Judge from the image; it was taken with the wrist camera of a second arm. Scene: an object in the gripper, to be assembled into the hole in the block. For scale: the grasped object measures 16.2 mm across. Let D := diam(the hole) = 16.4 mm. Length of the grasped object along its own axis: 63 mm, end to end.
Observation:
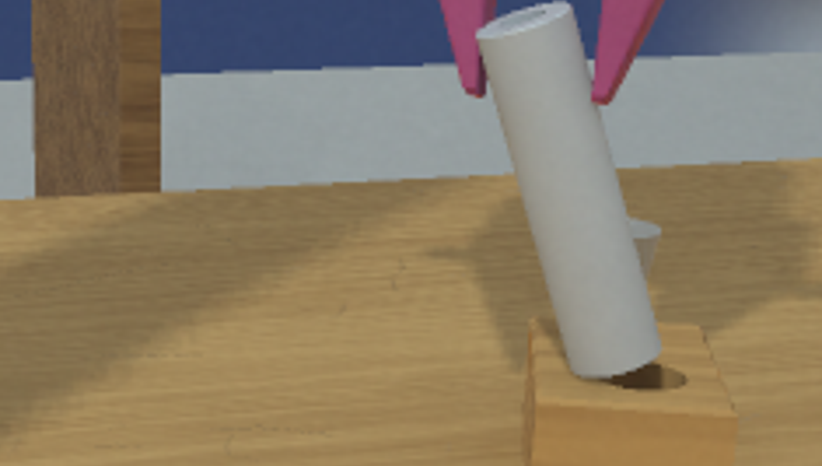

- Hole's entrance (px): (639, 375)
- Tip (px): (615, 356)
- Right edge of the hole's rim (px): (687, 380)
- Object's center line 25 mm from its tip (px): (580, 227)
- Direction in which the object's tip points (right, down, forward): [0.33, 0.90, 0.29]
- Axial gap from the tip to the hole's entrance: 3.7 mm
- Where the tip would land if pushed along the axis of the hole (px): (613, 376)

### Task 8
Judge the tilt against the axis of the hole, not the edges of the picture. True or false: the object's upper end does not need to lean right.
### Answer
false

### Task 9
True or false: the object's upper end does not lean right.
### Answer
true

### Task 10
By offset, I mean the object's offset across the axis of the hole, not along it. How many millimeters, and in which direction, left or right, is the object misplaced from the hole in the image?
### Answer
4.4 mm, left

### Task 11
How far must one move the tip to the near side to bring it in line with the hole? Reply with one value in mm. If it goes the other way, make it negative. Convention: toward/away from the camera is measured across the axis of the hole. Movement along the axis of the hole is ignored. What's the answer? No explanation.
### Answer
-1.8

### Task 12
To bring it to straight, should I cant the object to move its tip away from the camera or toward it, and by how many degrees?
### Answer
Tip toward the camera, 7°

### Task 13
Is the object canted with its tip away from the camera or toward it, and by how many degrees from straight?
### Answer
Tip away from the camera, 7°
